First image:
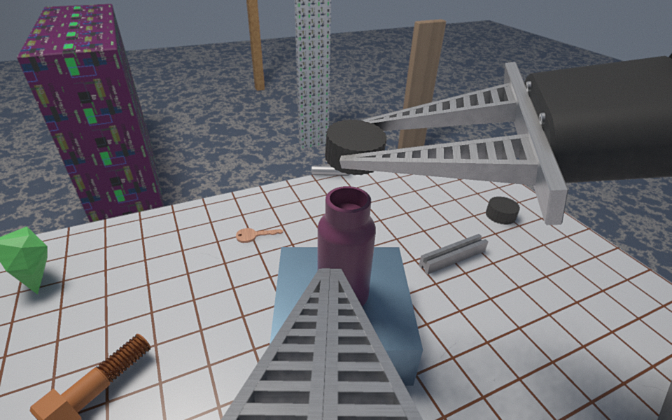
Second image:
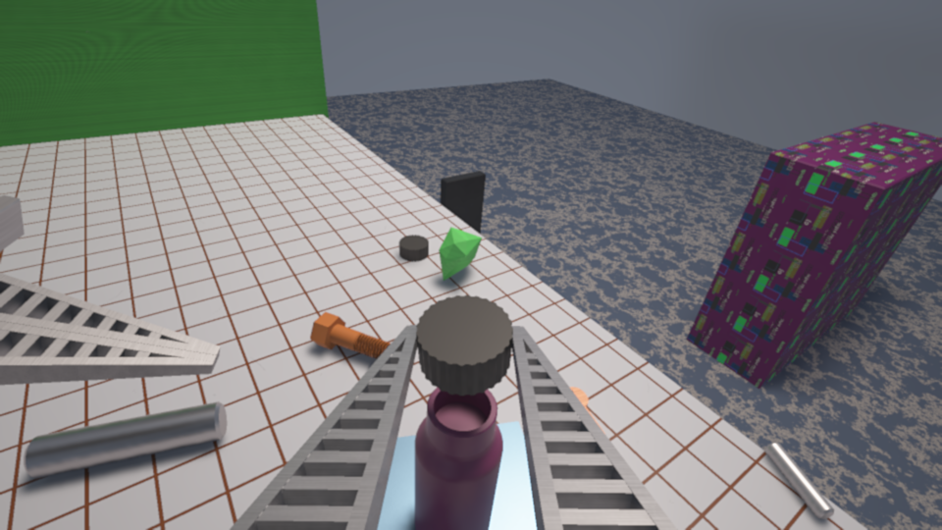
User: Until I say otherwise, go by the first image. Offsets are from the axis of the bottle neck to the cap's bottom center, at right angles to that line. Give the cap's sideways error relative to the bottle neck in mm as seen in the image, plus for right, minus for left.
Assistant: +1.6 mm

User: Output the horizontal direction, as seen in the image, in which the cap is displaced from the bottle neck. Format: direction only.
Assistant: right

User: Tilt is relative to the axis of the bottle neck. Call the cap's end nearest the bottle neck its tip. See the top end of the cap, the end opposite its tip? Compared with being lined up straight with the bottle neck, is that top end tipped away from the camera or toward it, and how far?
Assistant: Toward the camera, 4 degrees.

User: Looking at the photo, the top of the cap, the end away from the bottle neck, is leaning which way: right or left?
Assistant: right

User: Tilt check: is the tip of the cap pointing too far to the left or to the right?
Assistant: left

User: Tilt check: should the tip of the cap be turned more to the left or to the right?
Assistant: right

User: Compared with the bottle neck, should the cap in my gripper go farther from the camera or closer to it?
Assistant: It should go farther from the camera.
